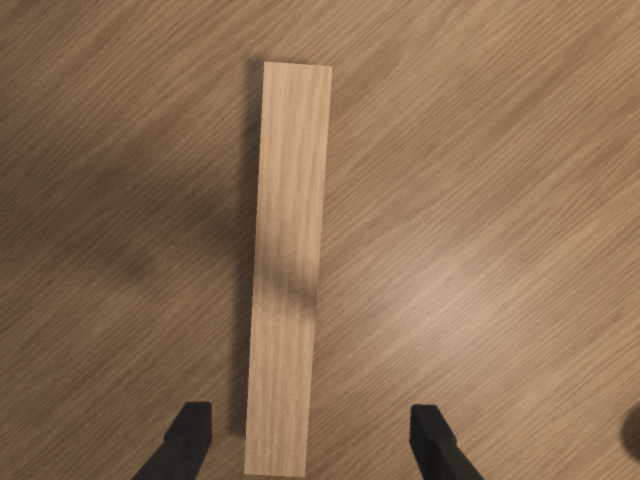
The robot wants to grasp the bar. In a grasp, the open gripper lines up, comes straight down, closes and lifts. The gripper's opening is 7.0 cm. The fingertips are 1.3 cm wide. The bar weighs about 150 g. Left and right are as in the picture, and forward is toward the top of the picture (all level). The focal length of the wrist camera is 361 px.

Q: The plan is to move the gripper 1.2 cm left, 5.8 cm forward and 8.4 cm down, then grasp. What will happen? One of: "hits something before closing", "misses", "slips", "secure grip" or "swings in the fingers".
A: secure grip

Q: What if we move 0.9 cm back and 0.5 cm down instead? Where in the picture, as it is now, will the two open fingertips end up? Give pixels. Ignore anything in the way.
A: [216, 436] and [405, 438]

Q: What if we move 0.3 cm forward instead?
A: [212, 414] and [409, 417]
